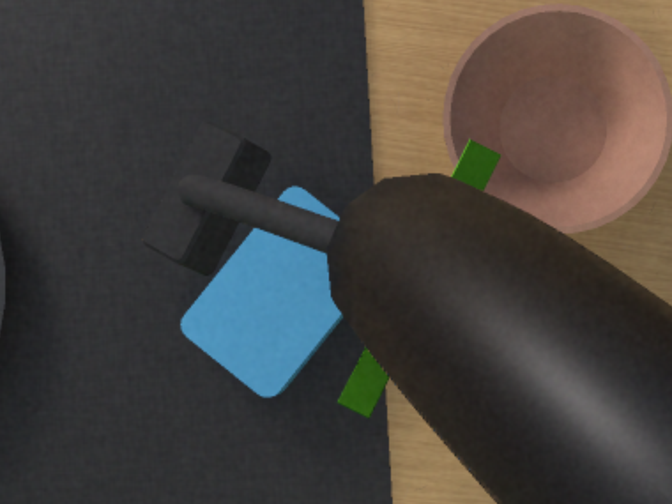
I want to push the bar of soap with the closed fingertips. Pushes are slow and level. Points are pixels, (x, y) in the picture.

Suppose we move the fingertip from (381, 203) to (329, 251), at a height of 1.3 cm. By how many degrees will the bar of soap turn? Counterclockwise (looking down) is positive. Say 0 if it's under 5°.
0
